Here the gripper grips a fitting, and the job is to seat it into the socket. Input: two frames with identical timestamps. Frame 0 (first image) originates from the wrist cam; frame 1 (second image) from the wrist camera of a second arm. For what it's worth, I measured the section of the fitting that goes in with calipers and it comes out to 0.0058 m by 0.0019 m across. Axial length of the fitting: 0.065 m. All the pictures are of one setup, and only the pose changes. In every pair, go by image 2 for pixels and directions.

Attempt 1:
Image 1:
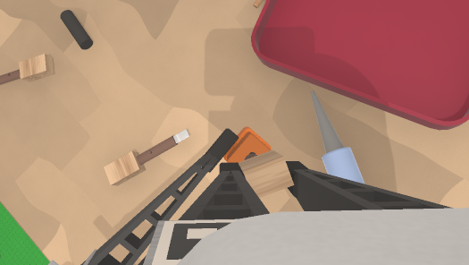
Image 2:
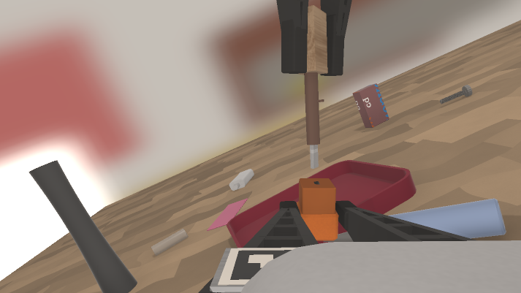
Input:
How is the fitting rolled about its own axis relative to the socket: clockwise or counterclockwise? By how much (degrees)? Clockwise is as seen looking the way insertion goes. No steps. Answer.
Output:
Clockwise, 29°
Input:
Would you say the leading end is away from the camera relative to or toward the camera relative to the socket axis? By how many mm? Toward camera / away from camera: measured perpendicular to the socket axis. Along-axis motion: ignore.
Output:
0 mm
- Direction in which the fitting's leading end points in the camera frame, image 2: [0.06, 0.98, 0.18]

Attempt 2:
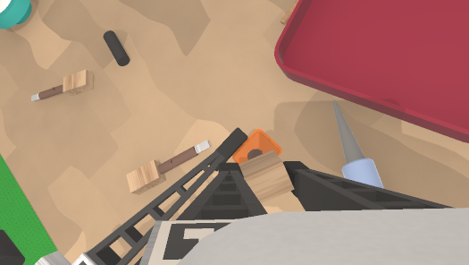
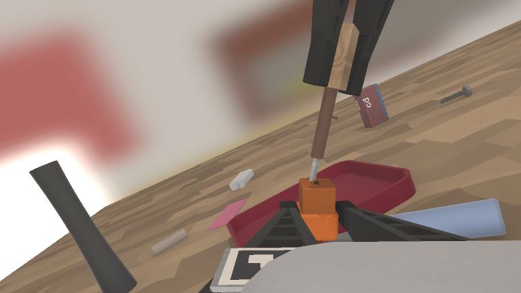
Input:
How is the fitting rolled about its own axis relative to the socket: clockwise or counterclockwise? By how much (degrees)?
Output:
Clockwise, 24°
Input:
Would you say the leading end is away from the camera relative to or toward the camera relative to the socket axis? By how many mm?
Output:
0 mm
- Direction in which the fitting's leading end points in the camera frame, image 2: [-0.17, 0.95, 0.25]

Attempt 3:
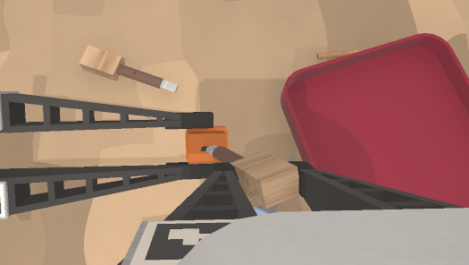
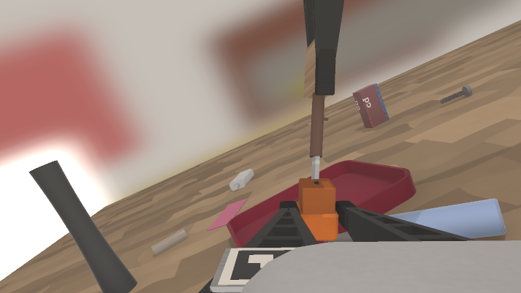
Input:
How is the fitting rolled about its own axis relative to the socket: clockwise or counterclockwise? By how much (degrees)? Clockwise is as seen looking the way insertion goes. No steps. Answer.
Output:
Counterclockwise, 14°
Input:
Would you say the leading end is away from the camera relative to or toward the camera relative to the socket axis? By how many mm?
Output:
Away, 2 mm
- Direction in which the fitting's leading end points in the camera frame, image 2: [-0.06, 0.99, -0.12]

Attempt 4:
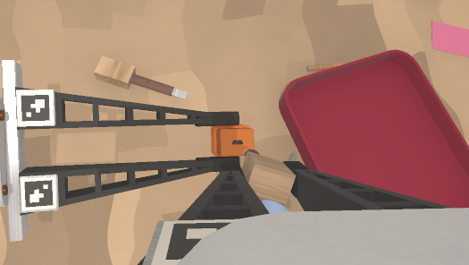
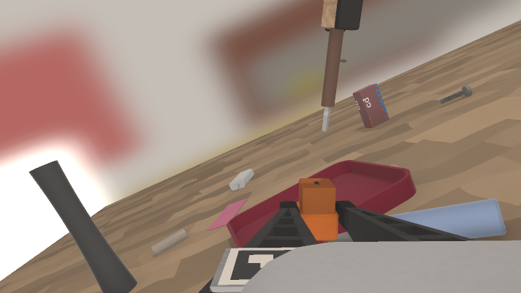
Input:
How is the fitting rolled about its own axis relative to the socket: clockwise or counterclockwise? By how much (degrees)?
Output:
Clockwise, 18°
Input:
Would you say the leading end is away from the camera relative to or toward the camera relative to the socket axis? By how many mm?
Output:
Away, 1 mm
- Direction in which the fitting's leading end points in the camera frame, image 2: [-0.07, 0.93, 0.37]

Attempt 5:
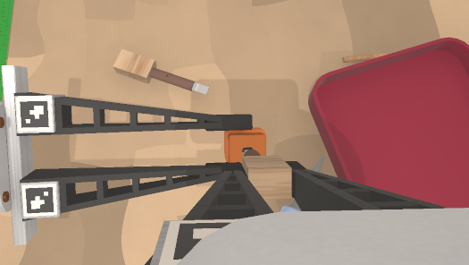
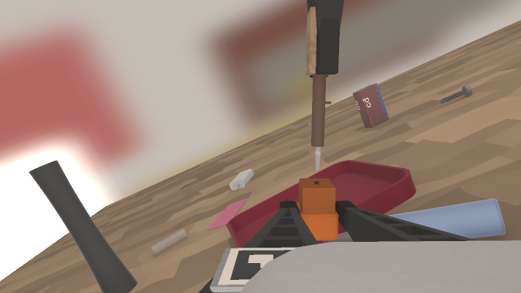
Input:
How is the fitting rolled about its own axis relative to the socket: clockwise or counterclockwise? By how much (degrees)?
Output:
0°
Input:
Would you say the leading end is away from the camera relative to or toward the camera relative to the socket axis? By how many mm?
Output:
0 mm
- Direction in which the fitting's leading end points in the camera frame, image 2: [0.00, 0.97, 0.23]

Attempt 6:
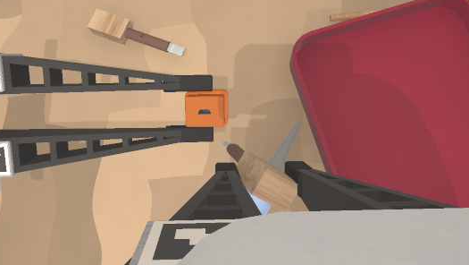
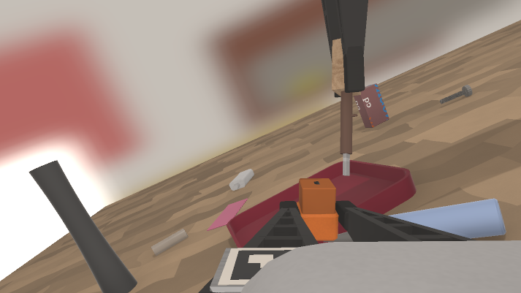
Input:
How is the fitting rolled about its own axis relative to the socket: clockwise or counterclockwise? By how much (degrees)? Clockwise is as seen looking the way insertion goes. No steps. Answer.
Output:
Clockwise, 32°
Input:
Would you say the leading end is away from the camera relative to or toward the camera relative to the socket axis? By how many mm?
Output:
Away, 14 mm
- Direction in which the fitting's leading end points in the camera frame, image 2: [-0.02, 1.00, -0.04]
